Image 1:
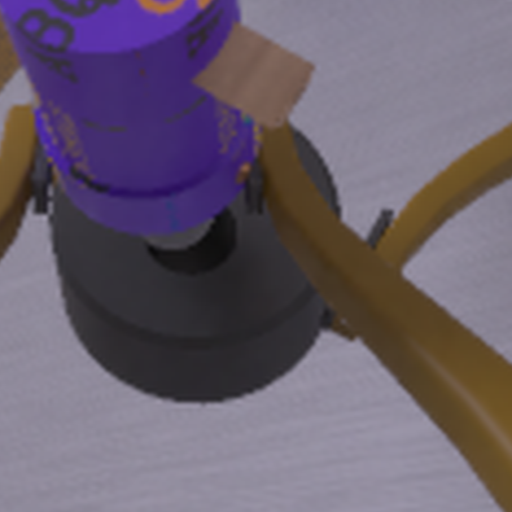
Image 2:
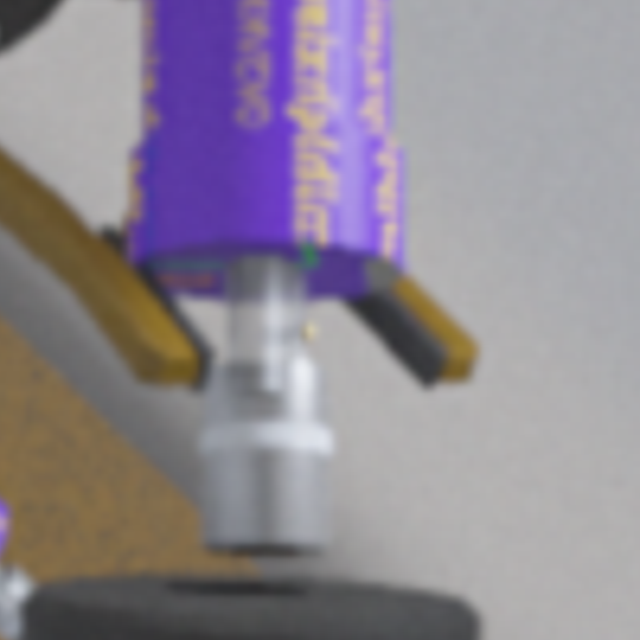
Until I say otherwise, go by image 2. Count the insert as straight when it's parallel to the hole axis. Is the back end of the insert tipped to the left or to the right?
left
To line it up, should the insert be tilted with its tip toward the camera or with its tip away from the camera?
Tilt it 10° with its tip away from the camera.
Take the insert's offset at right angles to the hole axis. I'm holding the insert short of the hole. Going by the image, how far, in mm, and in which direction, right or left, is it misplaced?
2.7 mm, right
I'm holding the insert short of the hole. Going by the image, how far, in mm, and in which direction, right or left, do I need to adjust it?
2.7 mm, left
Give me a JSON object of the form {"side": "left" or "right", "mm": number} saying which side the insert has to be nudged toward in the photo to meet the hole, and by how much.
{"side": "left", "mm": 2.7}
